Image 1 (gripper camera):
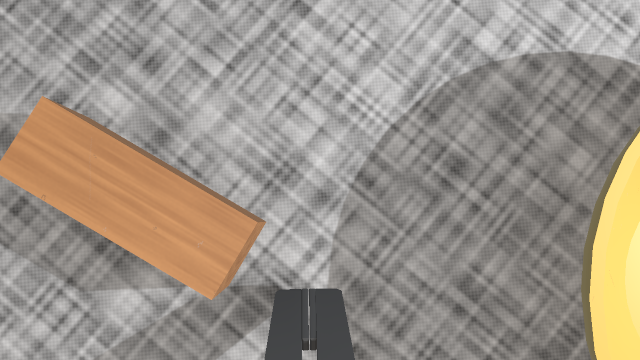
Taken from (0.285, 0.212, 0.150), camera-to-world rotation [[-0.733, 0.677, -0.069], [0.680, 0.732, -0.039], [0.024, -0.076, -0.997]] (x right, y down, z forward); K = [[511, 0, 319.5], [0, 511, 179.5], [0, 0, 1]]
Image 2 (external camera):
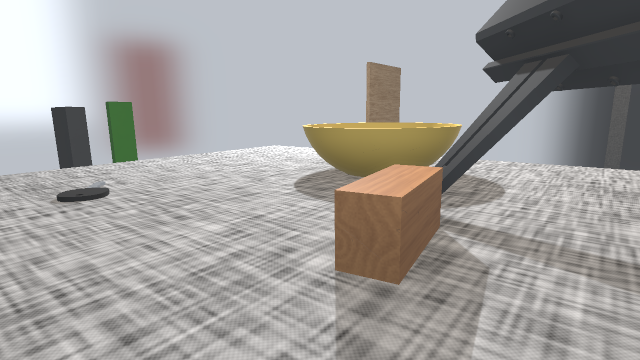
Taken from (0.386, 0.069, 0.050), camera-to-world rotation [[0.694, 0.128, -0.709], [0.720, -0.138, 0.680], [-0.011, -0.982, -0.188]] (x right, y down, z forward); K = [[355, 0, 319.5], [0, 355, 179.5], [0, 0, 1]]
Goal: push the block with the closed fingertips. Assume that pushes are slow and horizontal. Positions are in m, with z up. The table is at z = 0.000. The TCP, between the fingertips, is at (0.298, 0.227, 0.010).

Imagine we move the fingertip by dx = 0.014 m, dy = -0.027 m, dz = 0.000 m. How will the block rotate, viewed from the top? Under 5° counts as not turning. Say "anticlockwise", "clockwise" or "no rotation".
clockwise

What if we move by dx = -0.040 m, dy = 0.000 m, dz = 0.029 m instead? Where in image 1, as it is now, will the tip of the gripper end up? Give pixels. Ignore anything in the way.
(444, 186)
